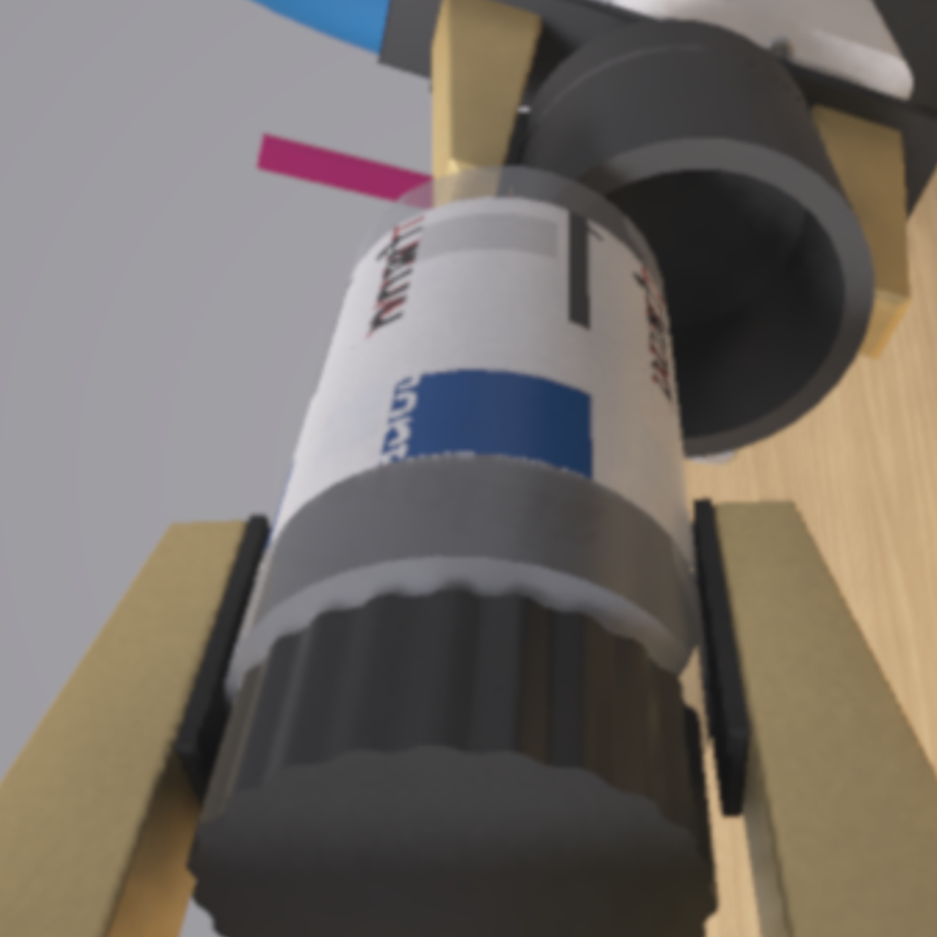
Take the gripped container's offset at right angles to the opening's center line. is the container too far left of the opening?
yes
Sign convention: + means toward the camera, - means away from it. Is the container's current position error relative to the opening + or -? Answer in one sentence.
The error is +.
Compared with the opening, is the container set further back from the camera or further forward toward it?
Further forward
